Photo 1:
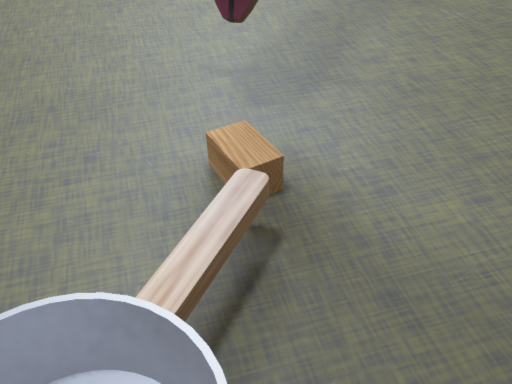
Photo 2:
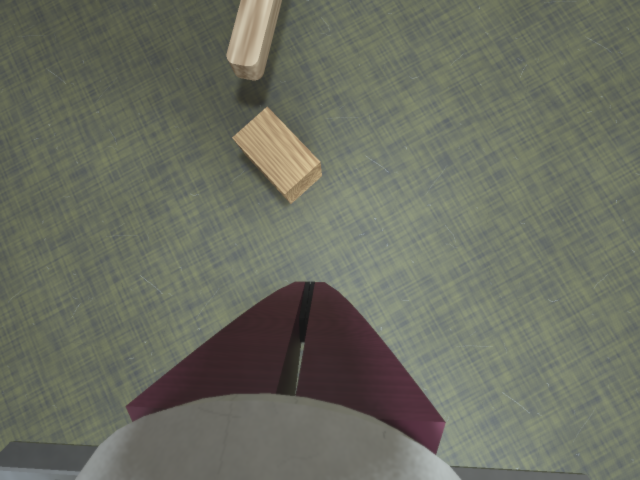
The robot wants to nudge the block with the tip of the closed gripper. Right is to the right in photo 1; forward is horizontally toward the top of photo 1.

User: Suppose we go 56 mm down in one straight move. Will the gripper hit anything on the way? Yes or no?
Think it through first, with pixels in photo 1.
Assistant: Path of the gripper's tip: (233, 21) to (236, 84)
Height above the table: 82 mm to 27 mm
Nothing is in the way.
Answer: No
